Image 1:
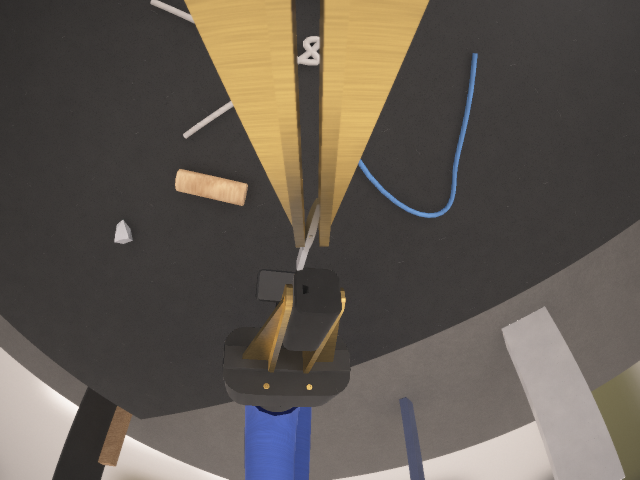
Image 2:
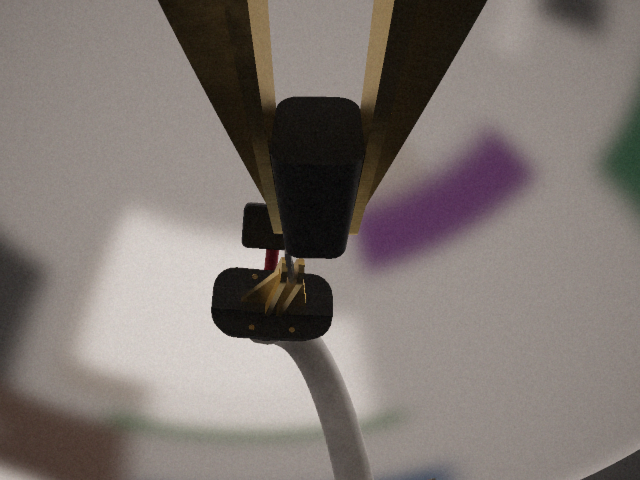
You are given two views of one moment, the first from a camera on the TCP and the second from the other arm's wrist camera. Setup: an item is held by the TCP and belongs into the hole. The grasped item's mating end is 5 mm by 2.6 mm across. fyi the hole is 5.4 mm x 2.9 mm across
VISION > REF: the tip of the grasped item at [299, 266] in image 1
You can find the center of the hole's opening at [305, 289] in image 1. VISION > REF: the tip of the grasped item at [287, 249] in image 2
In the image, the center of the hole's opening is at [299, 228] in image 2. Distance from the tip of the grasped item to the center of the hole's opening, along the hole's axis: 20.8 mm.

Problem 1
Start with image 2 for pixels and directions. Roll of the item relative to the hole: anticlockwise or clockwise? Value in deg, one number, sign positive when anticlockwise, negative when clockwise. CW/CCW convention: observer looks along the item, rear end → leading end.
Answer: 1
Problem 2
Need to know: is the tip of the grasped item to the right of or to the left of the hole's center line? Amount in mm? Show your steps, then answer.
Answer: Leading end at [287, 249], hole at [299, 228]
Gap along the axis ≈ 20.8 mm
Pushed straight in, it lands at [283, 226]
Its miss has a component of 15.7 px to the left
Scale that way ≈ 2.54 px/mm
Offset = 15.7 / 2.54 = 6.2 mm
So: 6.2 mm left
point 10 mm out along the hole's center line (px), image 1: [309, 278]
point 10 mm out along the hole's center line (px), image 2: [300, 240]
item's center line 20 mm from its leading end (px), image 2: [290, 267]
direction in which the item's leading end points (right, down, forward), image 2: [0.02, -0.48, -0.88]
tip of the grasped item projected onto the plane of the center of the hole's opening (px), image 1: [292, 290]
